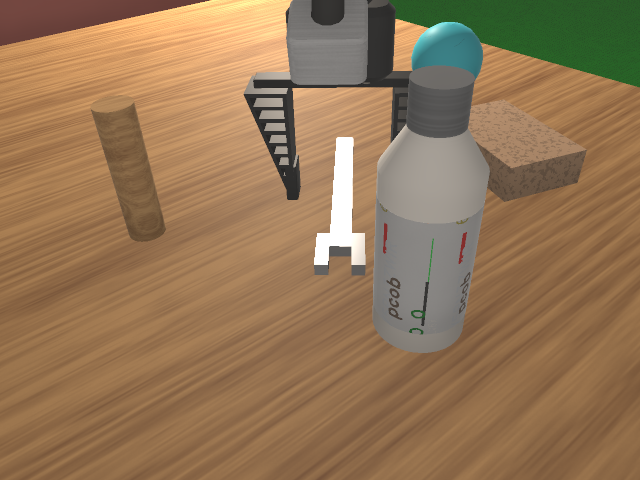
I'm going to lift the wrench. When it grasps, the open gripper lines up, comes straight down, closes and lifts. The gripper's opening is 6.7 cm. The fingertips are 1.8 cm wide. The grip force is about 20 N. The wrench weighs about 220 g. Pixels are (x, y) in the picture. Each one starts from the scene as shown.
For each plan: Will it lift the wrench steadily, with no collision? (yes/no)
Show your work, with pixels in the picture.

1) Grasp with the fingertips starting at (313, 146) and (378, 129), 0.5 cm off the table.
Way in: clear.
The fingers overlap it by 0.4 cm from their tips.
They only catch its edge, so the first finger pushes it aside.
Answer: no

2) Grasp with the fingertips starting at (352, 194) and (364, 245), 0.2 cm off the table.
Way in: a finger hits the wrench at (352, 239).
Answer: no

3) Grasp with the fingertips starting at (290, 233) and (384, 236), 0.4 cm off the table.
Way in: clear.
The fingers overlap it by 0.5 cm from their tips.
Width at the pads: 3.3 cm
Once gripped, the pads press on it head-on.
Weight: about 220 g
Center of mass: (342, 200), 4.6 cm horizontally from the middle of where it's gripped
The pads can hold that.
Answer: yes
